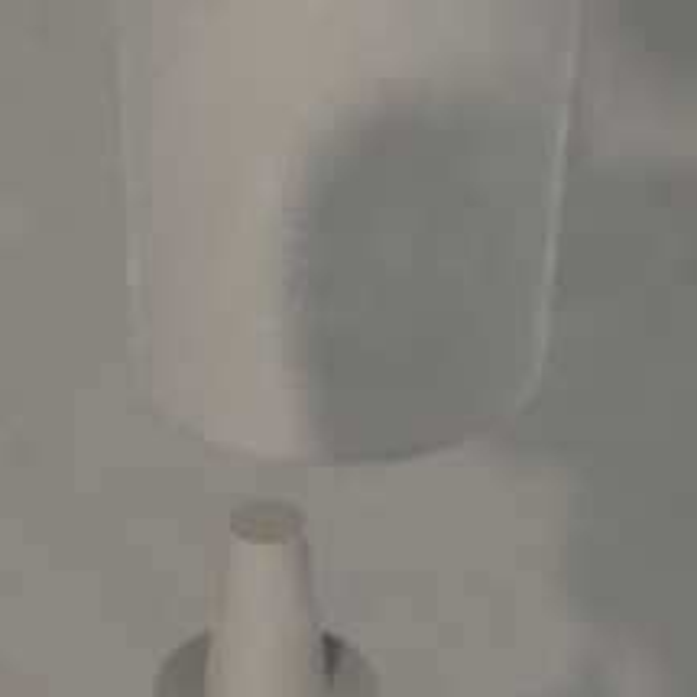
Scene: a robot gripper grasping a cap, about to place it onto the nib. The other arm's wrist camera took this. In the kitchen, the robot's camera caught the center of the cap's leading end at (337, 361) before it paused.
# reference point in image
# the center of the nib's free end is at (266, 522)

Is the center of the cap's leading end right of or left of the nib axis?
right
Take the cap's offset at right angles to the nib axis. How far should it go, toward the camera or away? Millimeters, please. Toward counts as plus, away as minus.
-3.2 mm
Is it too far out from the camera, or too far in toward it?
Too far in toward the camera, 3.2 mm.
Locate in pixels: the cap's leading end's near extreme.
(338, 470)
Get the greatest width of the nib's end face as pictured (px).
79 px
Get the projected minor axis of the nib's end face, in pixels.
44 px
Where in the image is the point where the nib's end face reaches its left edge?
(227, 521)
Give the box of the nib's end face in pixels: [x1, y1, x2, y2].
[227, 500, 306, 544]
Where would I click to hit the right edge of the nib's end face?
(306, 522)
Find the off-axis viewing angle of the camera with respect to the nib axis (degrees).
56°
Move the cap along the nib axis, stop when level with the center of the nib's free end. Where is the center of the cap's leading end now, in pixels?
(331, 573)
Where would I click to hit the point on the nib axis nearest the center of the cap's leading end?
(267, 313)
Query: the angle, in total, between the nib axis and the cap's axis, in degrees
0°
